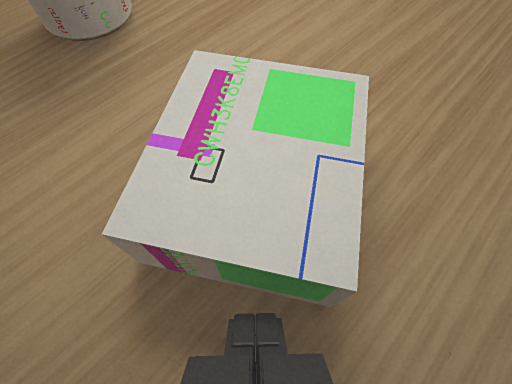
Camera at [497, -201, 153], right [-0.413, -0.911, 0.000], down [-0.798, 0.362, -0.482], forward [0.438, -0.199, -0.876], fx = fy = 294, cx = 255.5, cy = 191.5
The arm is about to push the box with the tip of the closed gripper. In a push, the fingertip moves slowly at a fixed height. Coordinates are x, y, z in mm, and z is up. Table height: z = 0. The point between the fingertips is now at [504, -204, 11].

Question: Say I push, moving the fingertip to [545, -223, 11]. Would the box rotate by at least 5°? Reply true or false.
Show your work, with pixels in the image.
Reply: The push goes from [255, 335] to [255, 236].
In the image, it goes mostly up.
The center of mass is at [256, 166]. Projected to the push's height, it's at [256, 176].
The push's line passes through the center of mass.
Pushing up, through the center of mass, slides it with almost no turn.
Answer: false

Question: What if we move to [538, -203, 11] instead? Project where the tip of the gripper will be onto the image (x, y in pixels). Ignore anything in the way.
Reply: [223, 265]

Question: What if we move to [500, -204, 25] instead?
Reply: [259, 343]
